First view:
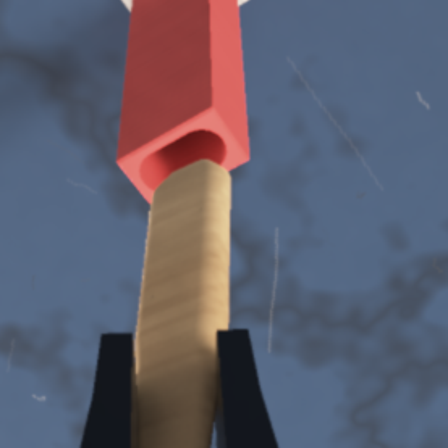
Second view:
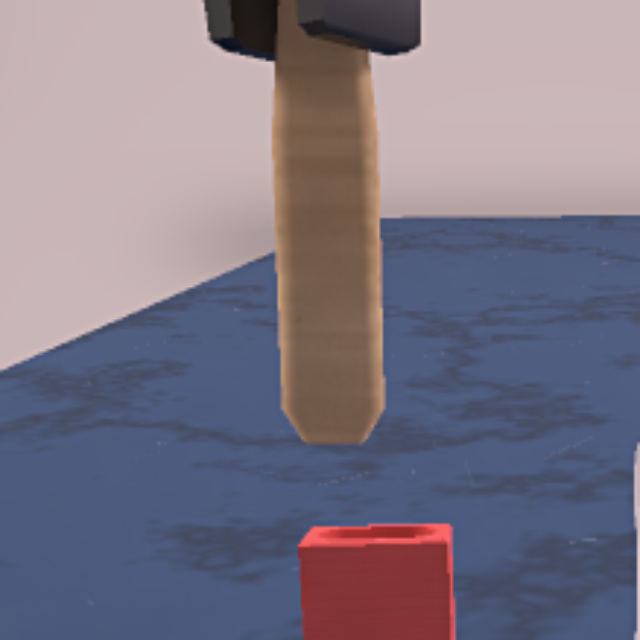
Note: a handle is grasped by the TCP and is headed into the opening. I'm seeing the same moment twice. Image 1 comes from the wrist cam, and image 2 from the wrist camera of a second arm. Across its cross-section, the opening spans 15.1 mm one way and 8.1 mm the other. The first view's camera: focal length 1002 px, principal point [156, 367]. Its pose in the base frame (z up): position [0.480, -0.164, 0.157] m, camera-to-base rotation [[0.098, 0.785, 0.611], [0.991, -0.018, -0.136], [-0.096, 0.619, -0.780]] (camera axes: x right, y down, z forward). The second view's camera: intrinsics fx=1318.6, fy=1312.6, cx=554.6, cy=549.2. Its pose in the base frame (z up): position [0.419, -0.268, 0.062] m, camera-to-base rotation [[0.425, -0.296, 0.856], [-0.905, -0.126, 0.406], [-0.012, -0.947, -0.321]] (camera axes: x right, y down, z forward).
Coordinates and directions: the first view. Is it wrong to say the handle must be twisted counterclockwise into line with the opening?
No

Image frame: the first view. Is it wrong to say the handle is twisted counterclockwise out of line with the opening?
Yes

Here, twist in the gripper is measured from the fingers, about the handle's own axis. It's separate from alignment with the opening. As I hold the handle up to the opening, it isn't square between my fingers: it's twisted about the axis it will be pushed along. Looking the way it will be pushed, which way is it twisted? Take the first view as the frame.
Counterclockwise

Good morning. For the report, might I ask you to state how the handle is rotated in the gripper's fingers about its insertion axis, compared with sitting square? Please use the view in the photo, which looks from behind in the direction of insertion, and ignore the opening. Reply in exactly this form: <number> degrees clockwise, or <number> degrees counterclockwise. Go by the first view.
27.6 degrees counterclockwise

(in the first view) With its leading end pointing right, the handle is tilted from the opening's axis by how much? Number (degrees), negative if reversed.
2.0

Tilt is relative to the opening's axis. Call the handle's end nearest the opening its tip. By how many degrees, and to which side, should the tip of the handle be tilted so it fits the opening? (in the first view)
2.0° to the left

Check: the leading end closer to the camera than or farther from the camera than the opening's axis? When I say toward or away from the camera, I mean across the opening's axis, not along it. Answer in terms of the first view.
Closer

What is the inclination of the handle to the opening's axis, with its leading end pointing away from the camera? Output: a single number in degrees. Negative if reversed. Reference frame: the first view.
0.6

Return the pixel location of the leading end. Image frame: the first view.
[191, 174]

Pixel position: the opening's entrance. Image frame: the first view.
[182, 161]

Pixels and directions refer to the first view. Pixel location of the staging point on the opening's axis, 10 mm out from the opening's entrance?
[182, 197]

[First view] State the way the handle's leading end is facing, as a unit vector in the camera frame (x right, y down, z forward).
[0.06, -0.69, 0.72]

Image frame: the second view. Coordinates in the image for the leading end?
[334, 441]

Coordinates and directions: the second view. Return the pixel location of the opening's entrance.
[377, 532]

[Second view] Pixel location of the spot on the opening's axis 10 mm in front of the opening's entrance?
[373, 453]

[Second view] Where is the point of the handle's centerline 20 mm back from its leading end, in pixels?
[329, 272]

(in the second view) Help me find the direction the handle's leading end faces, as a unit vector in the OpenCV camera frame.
[-0.01, 0.97, 0.22]

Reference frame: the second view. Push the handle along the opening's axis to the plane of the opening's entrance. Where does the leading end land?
[339, 539]

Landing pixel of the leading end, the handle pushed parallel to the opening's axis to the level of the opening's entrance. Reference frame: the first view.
[191, 130]

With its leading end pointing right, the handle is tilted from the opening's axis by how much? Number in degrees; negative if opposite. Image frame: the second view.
-1.2

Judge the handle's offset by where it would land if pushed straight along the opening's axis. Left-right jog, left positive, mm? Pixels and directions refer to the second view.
-5 mm

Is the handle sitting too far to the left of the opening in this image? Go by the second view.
Yes

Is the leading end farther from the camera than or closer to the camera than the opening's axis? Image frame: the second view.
Closer

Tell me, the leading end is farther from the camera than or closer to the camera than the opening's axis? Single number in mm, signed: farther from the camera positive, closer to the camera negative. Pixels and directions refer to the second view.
-4
